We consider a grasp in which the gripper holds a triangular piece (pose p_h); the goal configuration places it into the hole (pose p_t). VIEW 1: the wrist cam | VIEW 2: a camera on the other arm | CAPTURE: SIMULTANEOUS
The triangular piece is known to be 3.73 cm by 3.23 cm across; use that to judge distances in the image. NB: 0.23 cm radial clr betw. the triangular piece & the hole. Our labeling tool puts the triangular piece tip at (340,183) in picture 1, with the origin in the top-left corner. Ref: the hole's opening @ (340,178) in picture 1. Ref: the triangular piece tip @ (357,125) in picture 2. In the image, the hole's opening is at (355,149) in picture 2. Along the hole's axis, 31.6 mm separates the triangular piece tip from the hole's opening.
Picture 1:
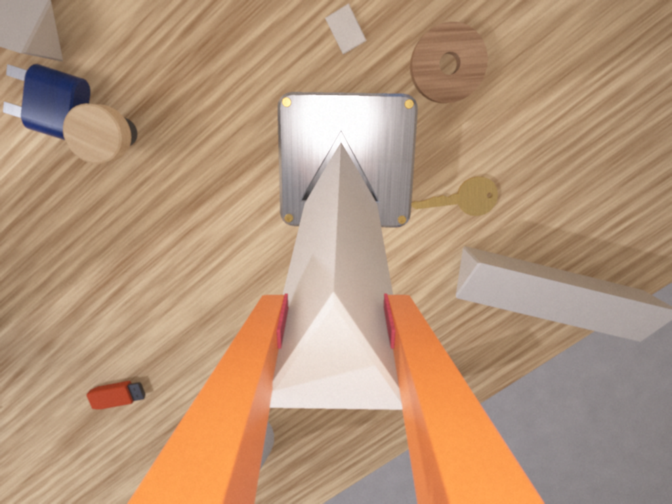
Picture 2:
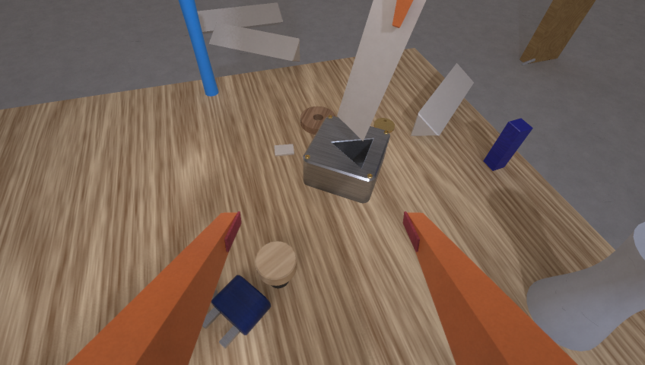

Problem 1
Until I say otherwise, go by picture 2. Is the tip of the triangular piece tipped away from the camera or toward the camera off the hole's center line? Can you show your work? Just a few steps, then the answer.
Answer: If it were straight, the triangular piece would be seen about 50° from end-on
It's seen about 47° from end-on
Its rear end leans 50 - 47 = 3° toward the camera, so its tip points away from the camera
Answer: away

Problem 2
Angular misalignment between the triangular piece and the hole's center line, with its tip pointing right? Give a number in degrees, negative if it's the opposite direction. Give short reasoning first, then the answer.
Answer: Tip at (357,125)
50 mm back along its center line: (374,83)
If it were straight, that would be at (365,79)
The difference has a component of 9.8 px right
At about 1.21 px/mm, that's 9.8 / 1.21 = 8.1 mm
Its rear end leans asin(8.1 / 50) = 9° that way, so its tip points left
Answer: -9
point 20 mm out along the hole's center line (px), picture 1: (340,183)
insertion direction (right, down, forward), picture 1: [0.00, -0.30, 0.95]
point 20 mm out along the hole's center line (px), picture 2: (357,134)
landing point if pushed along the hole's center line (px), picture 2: (353,148)
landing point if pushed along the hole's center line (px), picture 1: (340,175)

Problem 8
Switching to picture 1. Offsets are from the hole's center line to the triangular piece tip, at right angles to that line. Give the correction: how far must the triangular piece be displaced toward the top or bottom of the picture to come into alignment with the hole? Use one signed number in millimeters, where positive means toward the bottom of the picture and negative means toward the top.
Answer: +2.0 mm

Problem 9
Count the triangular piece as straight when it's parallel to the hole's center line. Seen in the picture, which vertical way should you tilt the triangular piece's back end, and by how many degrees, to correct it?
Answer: Up, 10°

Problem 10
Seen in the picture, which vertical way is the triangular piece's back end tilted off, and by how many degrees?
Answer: Down, 10°
